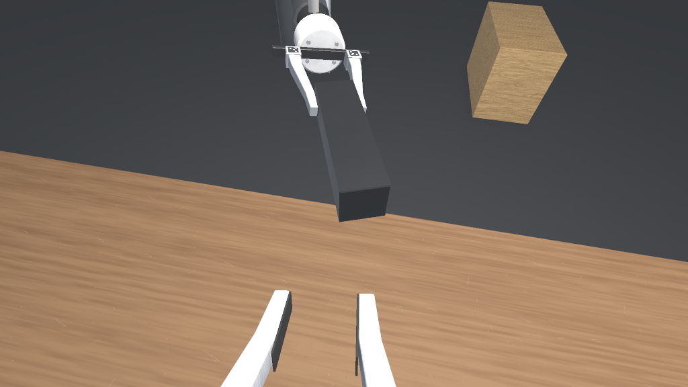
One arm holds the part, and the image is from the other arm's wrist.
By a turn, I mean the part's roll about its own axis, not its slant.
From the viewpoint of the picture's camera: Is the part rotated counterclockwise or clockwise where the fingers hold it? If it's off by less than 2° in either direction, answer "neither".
Counterclockwise

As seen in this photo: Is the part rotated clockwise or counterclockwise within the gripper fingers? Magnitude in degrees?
8° counterclockwise

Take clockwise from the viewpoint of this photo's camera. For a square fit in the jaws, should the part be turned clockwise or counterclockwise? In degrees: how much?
8° clockwise

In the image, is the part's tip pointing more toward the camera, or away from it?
Toward
